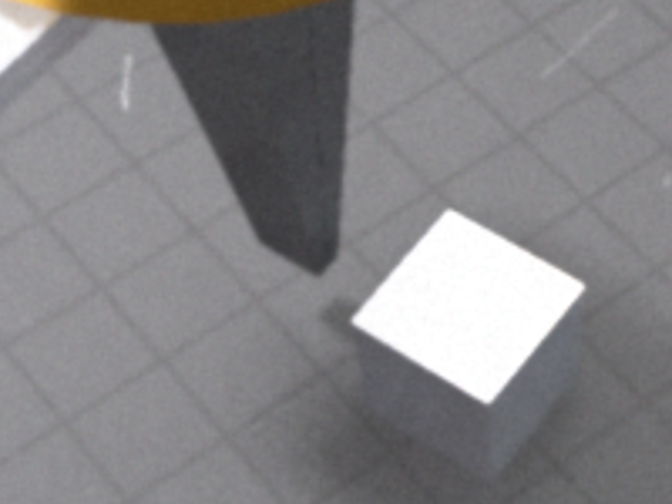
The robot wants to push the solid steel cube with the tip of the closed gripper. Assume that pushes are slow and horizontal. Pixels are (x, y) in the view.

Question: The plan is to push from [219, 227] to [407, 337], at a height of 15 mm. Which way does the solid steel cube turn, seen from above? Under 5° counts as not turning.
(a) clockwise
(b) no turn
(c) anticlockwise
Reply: c
